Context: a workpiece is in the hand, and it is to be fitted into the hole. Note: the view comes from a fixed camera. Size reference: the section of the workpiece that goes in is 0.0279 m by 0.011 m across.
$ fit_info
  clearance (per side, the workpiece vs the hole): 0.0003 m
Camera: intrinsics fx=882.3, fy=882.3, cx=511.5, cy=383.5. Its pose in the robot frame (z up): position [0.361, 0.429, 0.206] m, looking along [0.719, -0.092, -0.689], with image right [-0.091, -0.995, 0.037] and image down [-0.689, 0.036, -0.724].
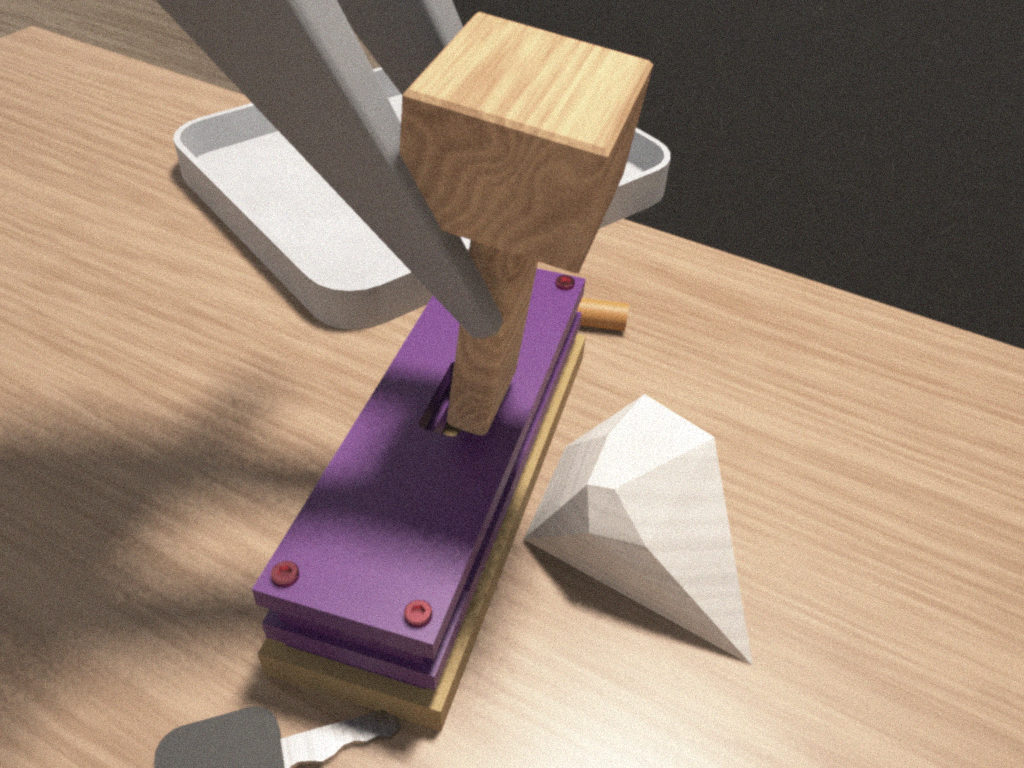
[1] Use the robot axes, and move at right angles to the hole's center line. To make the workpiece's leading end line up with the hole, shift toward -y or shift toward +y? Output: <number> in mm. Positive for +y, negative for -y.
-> 7.2
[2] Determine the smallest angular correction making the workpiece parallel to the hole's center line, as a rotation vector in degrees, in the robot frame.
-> [-5, 4, 0]
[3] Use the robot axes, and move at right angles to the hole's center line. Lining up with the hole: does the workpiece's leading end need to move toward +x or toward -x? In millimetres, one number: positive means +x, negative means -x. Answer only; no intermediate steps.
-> 4.7
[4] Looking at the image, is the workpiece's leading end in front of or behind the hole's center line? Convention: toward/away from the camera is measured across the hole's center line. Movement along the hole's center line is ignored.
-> in front
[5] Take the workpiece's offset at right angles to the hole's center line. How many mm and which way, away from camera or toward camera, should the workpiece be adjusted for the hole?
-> 4.3 mm away from the camera.
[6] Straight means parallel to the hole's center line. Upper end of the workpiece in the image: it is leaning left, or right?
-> right
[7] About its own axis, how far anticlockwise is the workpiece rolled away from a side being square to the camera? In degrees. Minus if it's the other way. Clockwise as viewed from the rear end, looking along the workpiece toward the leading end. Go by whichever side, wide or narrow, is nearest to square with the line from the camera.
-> -13
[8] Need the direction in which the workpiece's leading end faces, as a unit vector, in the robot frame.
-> [0.07, 0.09, -0.99]
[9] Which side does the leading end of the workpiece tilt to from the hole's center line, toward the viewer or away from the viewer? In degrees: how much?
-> 3° away
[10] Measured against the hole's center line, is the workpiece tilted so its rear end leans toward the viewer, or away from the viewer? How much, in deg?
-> 3° toward
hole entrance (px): (454, 396)
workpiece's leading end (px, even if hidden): (482, 396)
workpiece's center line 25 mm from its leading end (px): (493, 329)
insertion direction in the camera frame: [-0.04, 0.72, 0.69]
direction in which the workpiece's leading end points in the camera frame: [-0.14, 0.68, 0.72]
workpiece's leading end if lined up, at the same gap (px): (454, 385)
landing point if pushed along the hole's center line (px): (482, 407)
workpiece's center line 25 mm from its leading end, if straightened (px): (483, 325)
